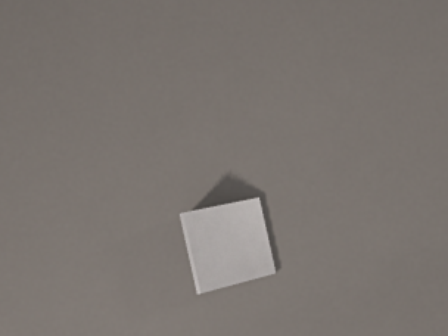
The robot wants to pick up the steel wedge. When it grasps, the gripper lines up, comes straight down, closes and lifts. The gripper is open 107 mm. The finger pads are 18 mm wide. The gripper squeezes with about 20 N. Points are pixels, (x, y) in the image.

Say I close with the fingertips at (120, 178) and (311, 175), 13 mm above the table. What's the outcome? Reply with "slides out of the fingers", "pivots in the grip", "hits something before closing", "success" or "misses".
misses
